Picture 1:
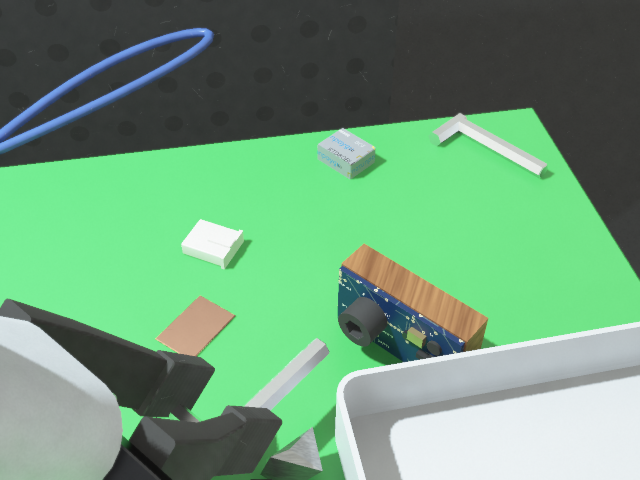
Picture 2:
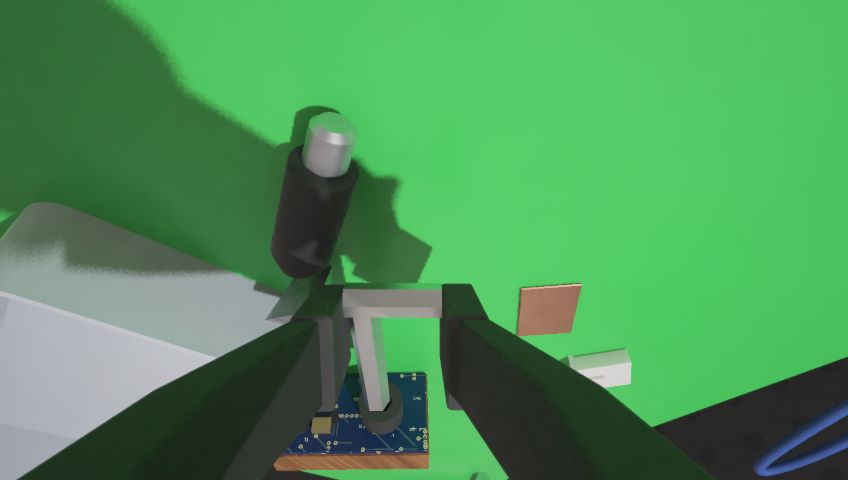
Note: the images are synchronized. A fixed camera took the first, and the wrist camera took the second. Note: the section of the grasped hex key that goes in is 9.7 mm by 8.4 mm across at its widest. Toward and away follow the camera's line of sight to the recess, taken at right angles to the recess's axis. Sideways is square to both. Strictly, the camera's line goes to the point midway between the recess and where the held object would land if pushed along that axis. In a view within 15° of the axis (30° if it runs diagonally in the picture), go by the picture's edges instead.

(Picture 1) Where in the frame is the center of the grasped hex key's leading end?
x=321, y=345
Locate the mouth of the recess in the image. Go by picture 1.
x=354, y=330
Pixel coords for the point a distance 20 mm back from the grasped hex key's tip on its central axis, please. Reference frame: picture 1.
x=290, y=375
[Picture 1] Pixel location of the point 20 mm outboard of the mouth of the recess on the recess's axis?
x=325, y=357
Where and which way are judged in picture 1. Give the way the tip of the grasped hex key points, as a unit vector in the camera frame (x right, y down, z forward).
[0.64, -0.54, 0.54]
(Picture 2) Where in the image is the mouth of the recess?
x=380, y=400
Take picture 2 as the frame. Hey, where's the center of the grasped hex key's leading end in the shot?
x=377, y=400
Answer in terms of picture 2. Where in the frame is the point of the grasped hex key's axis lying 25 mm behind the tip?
x=372, y=367
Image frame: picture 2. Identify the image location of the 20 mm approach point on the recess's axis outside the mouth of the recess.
x=377, y=378
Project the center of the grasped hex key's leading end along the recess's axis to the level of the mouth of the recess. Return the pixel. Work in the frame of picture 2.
x=380, y=424
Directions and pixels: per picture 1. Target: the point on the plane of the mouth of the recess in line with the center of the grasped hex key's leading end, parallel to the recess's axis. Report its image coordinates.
x=354, y=315
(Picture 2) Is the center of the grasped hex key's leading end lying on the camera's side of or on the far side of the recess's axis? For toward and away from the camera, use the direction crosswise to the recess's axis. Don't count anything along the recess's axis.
camera's side
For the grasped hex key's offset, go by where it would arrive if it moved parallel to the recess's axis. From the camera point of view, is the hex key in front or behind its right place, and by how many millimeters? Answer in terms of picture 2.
In front, 10.3 mm
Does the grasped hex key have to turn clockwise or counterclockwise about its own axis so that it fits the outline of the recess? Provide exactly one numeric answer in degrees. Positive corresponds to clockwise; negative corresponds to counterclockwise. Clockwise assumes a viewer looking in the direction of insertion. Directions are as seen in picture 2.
-1
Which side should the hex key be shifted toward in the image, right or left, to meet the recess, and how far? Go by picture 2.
Right, 1.3 mm
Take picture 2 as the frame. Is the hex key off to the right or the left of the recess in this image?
The left
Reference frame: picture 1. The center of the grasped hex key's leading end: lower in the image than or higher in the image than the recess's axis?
higher
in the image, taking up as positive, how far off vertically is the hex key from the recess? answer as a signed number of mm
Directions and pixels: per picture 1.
+4.7 mm
